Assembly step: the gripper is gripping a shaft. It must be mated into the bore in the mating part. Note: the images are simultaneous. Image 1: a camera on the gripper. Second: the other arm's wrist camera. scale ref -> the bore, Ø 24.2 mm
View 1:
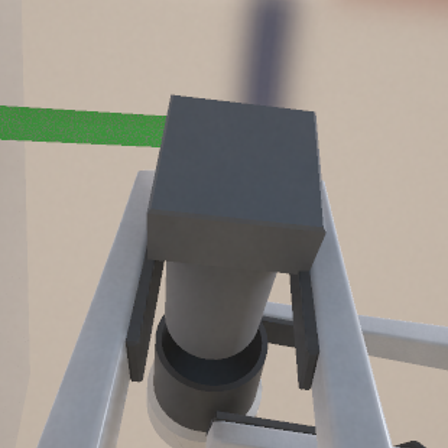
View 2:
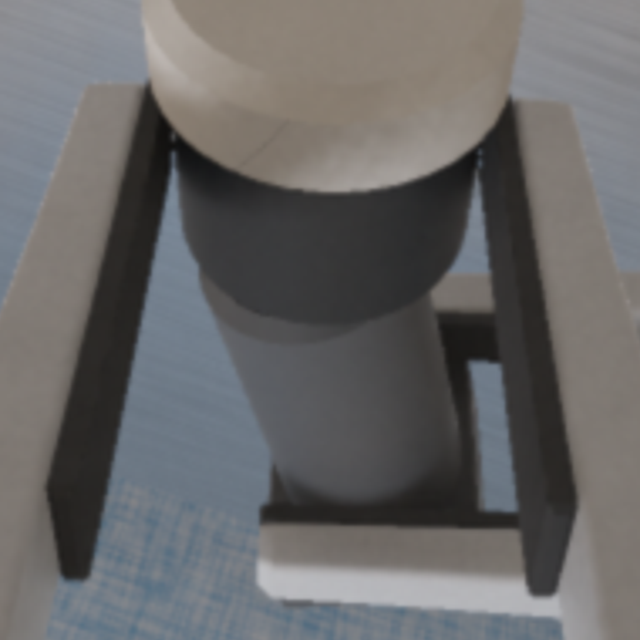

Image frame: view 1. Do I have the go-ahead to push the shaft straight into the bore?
Not yet. Swing the shaft's back end 12° further from the camera, pivoting on its leading end. Shift the shaft 1 mm to the right and 2 mm nearer to the camera. Then slide it straight in.
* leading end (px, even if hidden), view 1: (212, 315)
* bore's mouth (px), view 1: (212, 338)
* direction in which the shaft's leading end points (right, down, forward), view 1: [-0.11, 0.67, 0.74]
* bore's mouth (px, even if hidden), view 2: (324, 202)
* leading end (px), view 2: (304, 237)
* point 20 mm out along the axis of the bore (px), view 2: (319, 324)
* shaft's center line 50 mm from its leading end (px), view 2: (379, 482)
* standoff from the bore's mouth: 6 mm
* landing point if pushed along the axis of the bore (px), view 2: (305, 196)
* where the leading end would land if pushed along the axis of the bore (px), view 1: (209, 331)
